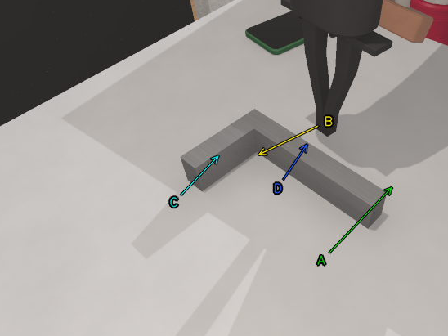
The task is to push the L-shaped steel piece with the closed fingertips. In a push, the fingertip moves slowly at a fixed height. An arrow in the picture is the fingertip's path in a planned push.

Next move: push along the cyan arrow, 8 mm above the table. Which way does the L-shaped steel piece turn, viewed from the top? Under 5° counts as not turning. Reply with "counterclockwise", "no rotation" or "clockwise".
clockwise
